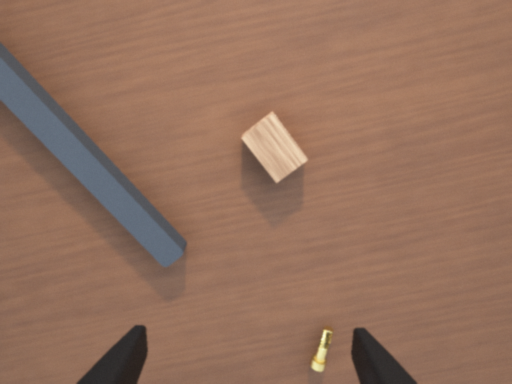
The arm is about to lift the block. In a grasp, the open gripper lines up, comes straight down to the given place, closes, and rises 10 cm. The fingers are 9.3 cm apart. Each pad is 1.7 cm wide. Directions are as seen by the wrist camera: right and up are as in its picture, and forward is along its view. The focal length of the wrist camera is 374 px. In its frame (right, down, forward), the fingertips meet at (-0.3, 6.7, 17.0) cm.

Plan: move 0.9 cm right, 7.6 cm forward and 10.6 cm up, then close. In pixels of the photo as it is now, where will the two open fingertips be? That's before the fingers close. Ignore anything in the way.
(193, 131) and (335, 133)

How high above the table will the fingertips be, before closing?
0.5 cm

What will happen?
It's held firmly, and lifts cleanly.
